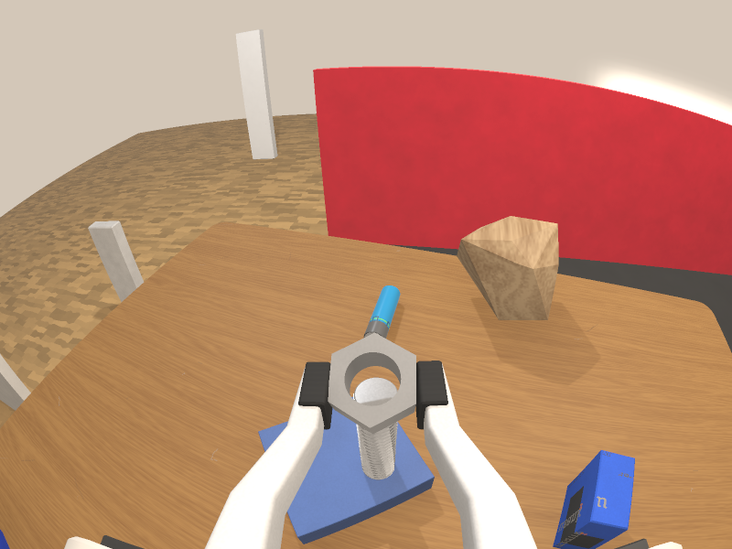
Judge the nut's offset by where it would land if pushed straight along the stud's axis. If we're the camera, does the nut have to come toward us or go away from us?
away from us

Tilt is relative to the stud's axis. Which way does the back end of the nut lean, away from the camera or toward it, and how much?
Toward the camera, 22 degrees.

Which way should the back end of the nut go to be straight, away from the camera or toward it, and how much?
Away from the camera, 22 degrees.

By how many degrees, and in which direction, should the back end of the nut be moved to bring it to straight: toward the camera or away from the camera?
22°, away from the camera

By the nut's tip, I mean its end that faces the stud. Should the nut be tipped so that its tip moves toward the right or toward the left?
Its tip should move toward the left.

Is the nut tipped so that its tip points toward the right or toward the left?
Its tip points toward the right.

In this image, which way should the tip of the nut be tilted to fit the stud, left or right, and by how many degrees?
Left, 3 degrees
